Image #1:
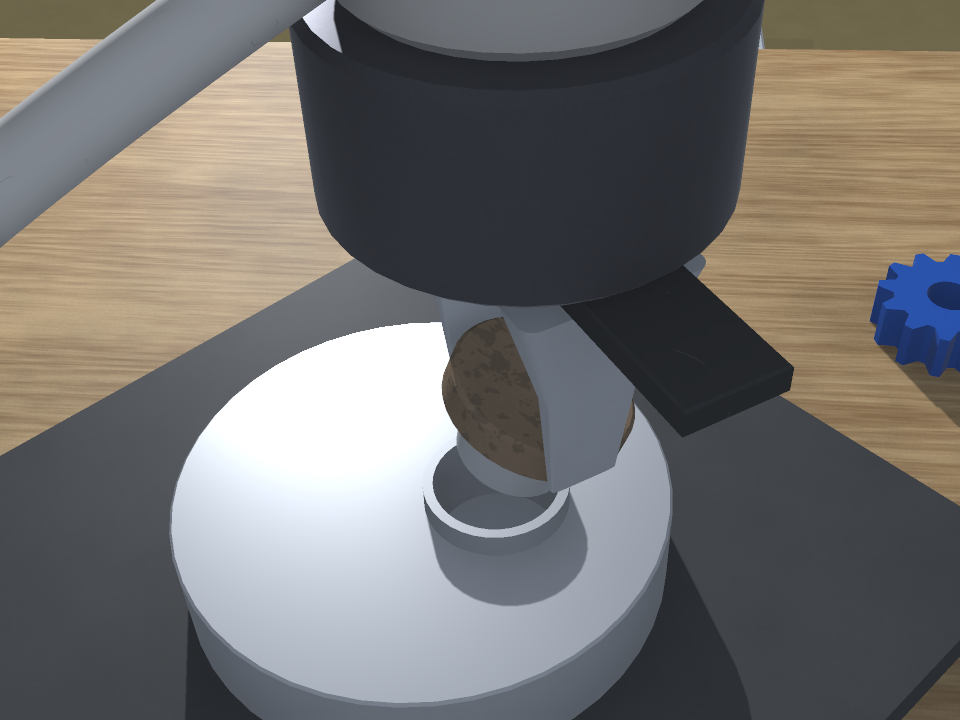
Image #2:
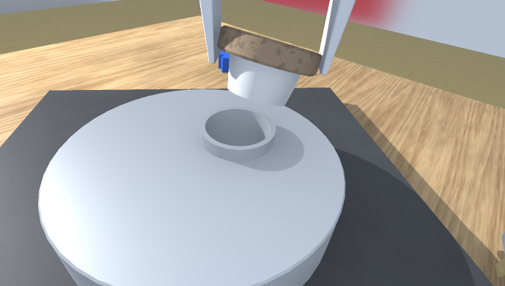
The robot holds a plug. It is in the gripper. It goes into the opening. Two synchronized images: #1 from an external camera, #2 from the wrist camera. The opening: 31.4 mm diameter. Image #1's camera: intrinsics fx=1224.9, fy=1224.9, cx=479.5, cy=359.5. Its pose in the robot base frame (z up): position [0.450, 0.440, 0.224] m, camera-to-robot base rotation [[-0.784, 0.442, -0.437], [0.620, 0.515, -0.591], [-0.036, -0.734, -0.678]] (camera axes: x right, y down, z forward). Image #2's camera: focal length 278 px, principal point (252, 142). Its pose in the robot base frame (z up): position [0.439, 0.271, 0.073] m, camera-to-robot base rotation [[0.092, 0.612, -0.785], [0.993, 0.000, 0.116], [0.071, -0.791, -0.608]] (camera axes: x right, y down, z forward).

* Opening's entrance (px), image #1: (496, 479)
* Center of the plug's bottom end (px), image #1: (510, 451)
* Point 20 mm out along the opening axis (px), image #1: (493, 423)
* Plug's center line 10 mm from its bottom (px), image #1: (524, 423)
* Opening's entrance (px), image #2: (238, 125)
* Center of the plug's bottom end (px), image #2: (256, 95)
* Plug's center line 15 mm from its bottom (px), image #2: (266, 61)
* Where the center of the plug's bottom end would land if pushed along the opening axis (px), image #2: (253, 127)
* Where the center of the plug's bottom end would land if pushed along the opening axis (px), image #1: (511, 499)

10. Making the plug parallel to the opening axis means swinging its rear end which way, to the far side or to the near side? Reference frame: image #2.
Near side

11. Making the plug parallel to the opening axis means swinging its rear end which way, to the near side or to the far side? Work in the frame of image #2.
Near side

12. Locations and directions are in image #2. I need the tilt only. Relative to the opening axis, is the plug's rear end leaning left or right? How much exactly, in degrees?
Right, 11.4 degrees

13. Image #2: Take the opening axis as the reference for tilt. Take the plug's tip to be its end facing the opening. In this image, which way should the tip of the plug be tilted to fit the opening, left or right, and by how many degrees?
Right, 11.4 degrees

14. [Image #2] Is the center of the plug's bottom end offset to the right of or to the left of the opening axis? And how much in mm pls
Right, 7.6 mm

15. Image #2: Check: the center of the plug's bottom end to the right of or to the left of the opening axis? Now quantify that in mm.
Right, 7.6 mm
